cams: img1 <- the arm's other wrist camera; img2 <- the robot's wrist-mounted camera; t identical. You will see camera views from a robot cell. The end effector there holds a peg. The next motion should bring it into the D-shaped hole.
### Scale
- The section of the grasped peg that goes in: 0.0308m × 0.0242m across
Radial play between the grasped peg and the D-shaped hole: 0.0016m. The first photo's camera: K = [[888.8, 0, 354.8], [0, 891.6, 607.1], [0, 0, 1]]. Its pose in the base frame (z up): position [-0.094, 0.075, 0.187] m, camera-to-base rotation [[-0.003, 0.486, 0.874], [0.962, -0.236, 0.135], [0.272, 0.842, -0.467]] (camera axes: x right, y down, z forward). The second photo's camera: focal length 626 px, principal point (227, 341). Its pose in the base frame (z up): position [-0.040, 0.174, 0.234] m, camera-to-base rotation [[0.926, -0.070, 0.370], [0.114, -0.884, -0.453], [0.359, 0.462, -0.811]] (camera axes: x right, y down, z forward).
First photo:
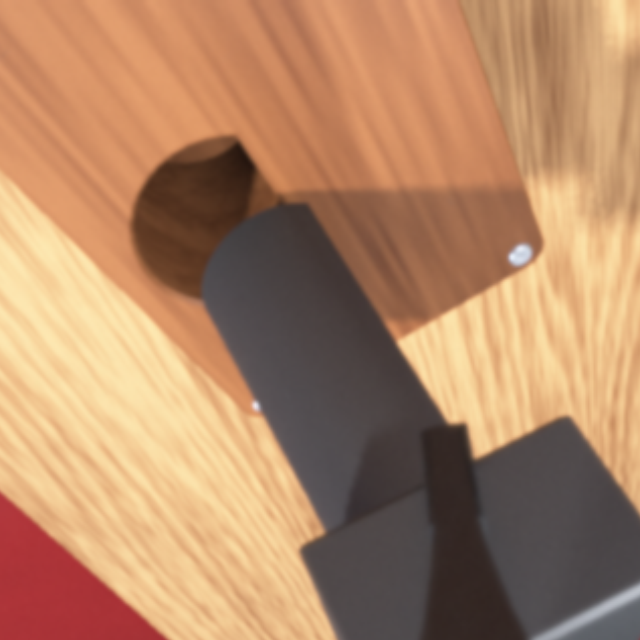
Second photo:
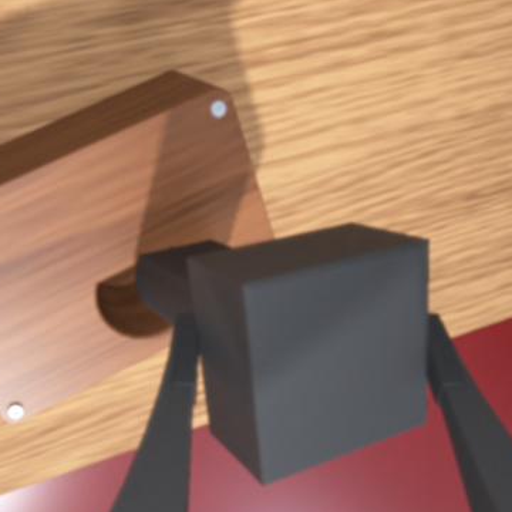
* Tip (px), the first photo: (277, 274)
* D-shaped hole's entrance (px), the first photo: (229, 228)
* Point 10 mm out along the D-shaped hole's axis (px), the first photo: (241, 265)
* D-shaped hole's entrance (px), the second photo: (147, 291)
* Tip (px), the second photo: (179, 272)
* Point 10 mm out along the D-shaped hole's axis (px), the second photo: (155, 304)
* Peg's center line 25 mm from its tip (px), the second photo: (210, 289)
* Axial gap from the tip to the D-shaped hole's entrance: 3 mm
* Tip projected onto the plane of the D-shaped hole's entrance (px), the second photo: (177, 269)
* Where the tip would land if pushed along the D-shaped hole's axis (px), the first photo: (274, 264)
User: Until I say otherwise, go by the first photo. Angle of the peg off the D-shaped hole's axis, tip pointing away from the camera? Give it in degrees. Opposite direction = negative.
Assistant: -6
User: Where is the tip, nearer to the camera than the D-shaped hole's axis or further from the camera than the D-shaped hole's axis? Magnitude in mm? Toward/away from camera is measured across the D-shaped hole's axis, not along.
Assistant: 11 mm further
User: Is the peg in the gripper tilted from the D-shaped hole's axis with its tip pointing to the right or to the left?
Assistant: Left
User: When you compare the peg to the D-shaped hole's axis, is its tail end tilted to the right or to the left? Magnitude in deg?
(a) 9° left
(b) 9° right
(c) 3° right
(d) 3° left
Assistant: b
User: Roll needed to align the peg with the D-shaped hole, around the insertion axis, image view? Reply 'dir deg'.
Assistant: ccw 17
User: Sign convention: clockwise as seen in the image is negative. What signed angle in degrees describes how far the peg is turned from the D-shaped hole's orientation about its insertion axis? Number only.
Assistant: -17
